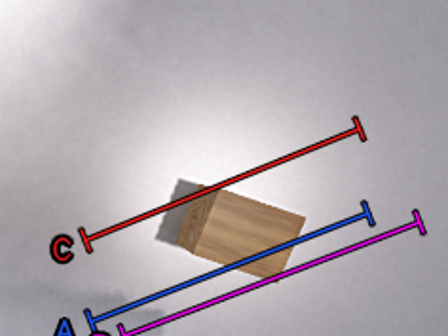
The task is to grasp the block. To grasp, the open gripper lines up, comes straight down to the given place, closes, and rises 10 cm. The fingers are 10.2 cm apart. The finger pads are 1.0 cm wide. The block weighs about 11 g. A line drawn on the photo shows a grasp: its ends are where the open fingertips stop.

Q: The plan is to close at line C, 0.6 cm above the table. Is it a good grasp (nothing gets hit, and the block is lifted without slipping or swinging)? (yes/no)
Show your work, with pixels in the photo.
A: Open fingertips: (85, 240) and (359, 128)
Way in: clear.
The fingers overlap it by 1.9 cm from their tips.
They meet a corner or a slope.
That's too steep for friction to hold.
Answer: no
